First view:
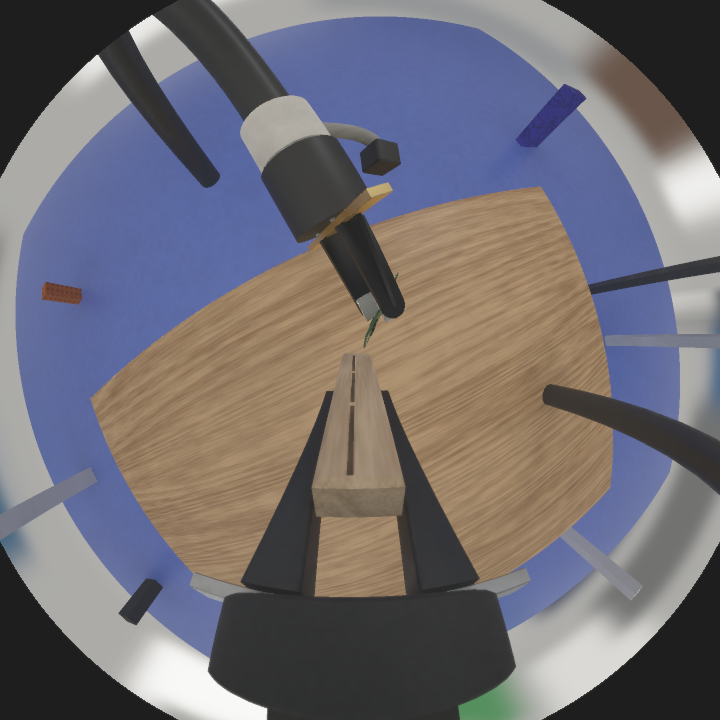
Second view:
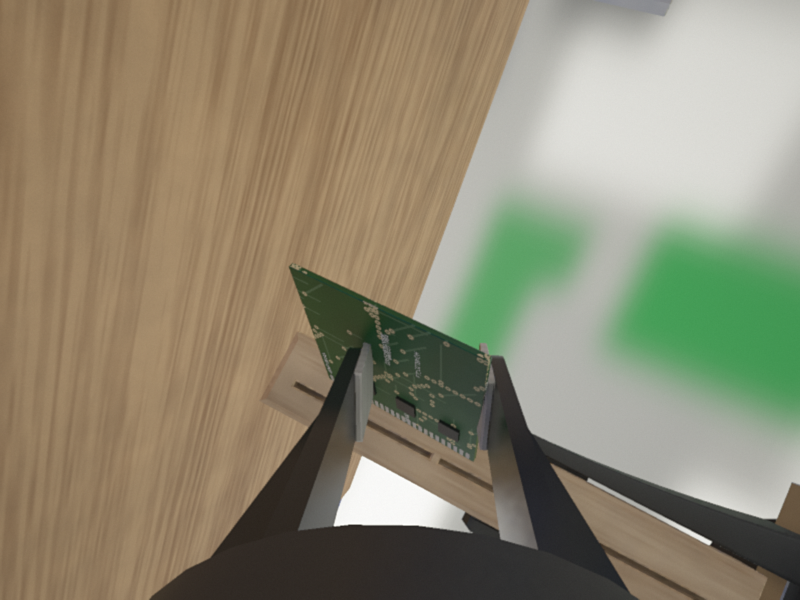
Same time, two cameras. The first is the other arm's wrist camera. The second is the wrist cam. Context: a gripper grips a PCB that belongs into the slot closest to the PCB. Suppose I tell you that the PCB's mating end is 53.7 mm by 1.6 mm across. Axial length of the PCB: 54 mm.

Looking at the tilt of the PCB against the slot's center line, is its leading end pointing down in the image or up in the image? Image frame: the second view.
Down

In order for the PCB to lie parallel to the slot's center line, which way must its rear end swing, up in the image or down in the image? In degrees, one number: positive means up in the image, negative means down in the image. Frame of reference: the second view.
-32.3

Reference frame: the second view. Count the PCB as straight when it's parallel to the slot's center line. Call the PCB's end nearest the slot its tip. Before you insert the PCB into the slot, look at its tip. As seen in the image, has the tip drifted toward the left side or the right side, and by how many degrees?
The right side, 3.4 degrees

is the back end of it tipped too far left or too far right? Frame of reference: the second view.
left

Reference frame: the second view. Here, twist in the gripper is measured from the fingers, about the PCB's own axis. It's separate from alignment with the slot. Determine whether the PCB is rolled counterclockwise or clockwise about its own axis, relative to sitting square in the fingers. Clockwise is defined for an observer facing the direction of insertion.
Clockwise

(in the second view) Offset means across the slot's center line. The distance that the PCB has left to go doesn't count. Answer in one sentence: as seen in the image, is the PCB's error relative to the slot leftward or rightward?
Its error is rightward.

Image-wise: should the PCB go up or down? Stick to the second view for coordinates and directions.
Down

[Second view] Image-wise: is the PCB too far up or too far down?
Too far up

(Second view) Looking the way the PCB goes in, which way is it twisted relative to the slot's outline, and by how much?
Clockwise, 4.6°

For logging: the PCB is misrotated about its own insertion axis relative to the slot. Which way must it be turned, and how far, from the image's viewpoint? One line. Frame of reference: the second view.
counterclockwise 4.6 degrees
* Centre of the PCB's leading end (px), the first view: (364, 343)
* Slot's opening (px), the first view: (353, 361)
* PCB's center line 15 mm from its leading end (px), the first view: (373, 326)
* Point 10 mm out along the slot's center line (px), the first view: (353, 349)
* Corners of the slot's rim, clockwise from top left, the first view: (353, 354), (355, 354), (354, 370), (352, 370)
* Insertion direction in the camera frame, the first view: [0.01, 0.97, 0.23]
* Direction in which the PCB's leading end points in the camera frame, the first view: [-0.44, 0.89, -0.10]
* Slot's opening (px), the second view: (361, 419)
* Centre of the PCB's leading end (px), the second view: (397, 415)
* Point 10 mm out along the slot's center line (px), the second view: (358, 423)
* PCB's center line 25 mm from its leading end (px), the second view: (390, 374)
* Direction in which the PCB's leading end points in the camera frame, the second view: [0.07, 0.63, 0.77]
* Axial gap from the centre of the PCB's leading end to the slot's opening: 17.1 mm
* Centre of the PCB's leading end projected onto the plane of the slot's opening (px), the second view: (398, 410)
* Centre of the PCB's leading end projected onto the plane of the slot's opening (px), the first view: (364, 364)

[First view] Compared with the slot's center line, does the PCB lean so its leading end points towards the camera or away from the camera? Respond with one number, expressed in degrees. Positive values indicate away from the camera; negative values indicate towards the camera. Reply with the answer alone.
-19.7

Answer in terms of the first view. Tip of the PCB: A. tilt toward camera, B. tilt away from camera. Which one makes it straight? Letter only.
B

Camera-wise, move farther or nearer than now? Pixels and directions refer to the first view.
Farther

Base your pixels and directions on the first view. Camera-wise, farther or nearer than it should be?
Nearer
